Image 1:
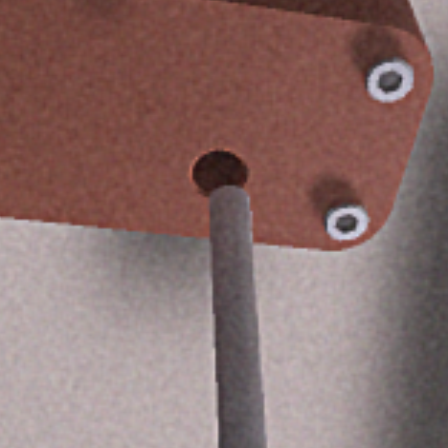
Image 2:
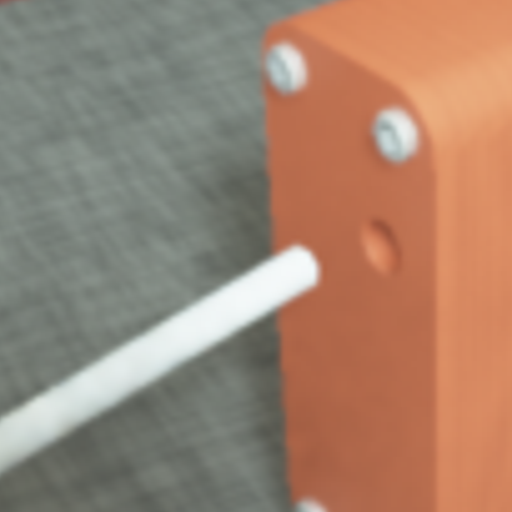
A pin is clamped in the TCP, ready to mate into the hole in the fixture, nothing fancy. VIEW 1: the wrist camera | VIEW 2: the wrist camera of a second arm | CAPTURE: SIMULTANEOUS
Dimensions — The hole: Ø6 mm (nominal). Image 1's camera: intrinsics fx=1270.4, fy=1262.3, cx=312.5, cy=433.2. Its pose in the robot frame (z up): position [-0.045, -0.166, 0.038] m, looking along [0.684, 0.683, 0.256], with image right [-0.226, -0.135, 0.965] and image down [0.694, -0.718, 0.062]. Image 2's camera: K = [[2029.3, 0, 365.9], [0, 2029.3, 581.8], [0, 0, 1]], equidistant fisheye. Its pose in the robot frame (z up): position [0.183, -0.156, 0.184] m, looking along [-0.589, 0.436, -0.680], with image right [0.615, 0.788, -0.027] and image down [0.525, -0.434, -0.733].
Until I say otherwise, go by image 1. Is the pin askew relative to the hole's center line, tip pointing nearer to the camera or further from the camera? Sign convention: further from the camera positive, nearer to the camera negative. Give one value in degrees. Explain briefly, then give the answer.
If it were straight, the pin would be seen about 36° from end-on
It's seen about 41° from end-on
Its tail end leans 41 - 36 = 5° further from the camera, so its tip points nearer to the camera
=> -5
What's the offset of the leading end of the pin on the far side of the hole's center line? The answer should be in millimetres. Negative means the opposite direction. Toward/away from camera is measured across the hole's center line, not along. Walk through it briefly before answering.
Image 1: tip at (229, 201), hole at (218, 174)
Image 2: tip at (303, 266), hole at (382, 247)
Let g be the gap along the axis, d the offset away from image 1's camera, and s the offset to the right in image 1
s ≈ 0.7 mm
In image 1 it looks 3.0 mm out along the axis: 0.57 g + 0.82 d = 3.0
In image 2 it looks 8.6 mm out along the axis: 0.86 g - 0.47 d - 0.19 s = 8.6
Solving: g = 8.8 mm, d = -2.5 mm
=> -2.5
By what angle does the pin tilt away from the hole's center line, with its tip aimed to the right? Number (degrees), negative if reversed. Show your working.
Tip at (229, 201)
30 mm back along its center line: (241, 413)
If it were straight, that would be at (258, 392)
The difference has a component of 20.3 px to the left
At about 10.77 px/mm, that's 20.3 / 10.77 = 1.9 mm
Its tail end leans asin(1.9 / 30) = 4° that way, so its tip points to the right
=> 4
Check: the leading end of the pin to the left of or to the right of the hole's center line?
right
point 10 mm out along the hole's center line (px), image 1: (226, 227)
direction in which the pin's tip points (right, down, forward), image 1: [-0.08, -0.78, 0.62]
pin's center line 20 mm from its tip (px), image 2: (159, 351)
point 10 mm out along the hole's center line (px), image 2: (308, 280)
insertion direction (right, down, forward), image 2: [0.79, -0.43, 0.44]
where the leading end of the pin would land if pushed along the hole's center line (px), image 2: (367, 237)
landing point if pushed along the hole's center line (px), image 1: (222, 155)
